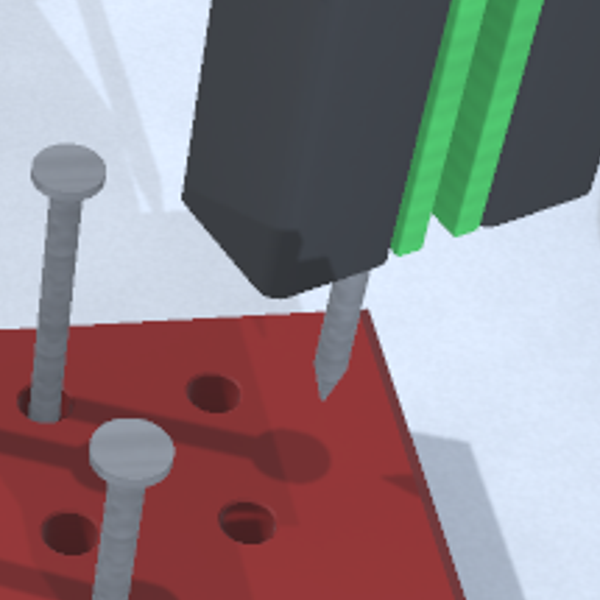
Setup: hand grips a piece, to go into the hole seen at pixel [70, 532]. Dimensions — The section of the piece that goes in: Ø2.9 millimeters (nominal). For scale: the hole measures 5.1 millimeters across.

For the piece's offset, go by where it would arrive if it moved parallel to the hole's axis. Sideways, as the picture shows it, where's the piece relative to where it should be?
Too far right

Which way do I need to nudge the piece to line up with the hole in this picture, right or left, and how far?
Left, 20.0 mm

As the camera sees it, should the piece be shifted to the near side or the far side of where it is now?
the near side

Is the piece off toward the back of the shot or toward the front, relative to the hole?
Toward the back

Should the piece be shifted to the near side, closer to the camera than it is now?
Yes
